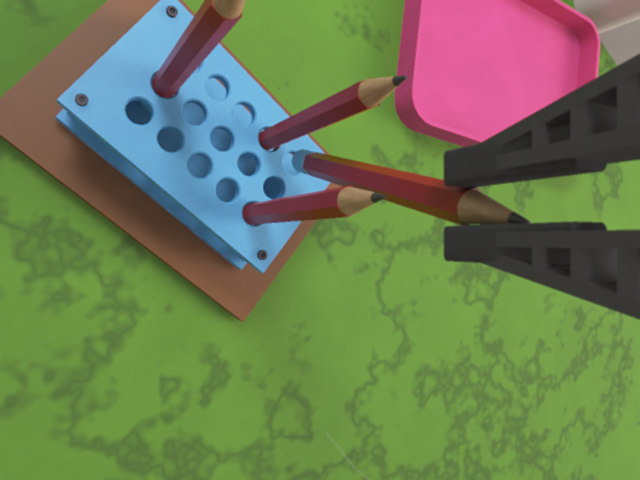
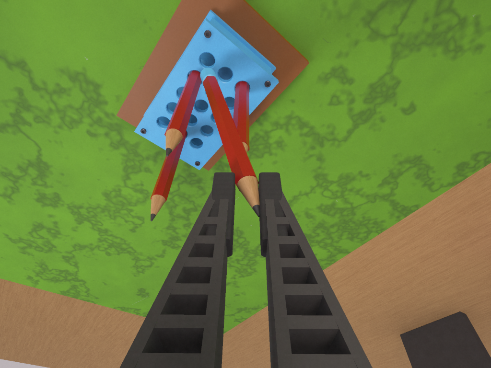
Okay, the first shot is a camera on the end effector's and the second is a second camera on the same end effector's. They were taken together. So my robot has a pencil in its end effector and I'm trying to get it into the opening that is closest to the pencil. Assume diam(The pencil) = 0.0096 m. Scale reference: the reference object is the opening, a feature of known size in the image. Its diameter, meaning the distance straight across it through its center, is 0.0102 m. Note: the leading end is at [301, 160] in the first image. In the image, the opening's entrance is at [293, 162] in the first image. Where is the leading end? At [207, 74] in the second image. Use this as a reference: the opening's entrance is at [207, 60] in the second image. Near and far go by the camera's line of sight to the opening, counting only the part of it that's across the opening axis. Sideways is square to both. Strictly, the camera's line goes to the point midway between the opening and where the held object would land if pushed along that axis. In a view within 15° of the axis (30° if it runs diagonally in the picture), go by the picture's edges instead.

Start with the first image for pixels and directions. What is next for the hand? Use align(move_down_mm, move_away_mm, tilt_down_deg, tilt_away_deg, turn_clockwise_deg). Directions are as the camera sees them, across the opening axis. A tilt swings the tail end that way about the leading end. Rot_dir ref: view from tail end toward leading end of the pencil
align(-0.1, 3.9, -12, 8, 0)
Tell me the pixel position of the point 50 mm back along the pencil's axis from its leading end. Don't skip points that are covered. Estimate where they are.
[361, 177]
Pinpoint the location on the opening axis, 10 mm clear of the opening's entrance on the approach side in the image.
[304, 159]
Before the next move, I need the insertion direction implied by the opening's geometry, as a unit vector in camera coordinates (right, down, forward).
[-0.49, 0.00, 0.87]
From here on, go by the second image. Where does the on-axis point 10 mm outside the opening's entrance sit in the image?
[205, 66]
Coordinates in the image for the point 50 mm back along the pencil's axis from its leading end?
[222, 115]
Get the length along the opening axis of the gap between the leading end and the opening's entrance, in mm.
14.7 mm
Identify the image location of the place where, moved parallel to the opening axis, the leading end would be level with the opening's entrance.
[209, 66]
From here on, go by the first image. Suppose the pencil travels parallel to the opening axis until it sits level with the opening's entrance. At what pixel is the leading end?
[286, 165]
